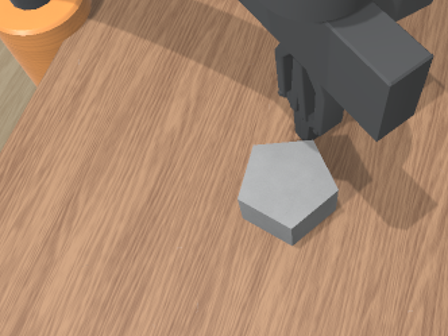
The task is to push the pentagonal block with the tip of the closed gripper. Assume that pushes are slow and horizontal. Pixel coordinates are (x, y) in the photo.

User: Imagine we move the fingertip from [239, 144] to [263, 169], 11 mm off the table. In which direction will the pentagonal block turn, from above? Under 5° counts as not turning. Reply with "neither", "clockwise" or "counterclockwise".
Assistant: neither
